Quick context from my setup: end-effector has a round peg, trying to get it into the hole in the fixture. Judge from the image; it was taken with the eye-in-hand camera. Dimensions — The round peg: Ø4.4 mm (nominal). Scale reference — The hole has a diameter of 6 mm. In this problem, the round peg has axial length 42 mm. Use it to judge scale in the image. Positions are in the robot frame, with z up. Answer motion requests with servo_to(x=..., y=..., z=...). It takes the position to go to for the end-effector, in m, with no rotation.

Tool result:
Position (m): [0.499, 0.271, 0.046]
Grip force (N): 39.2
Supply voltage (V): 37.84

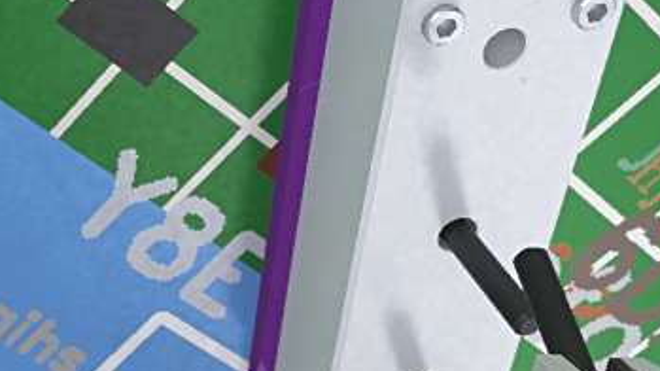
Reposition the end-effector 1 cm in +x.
servo_to(x=0.509, y=0.271, z=0.046)
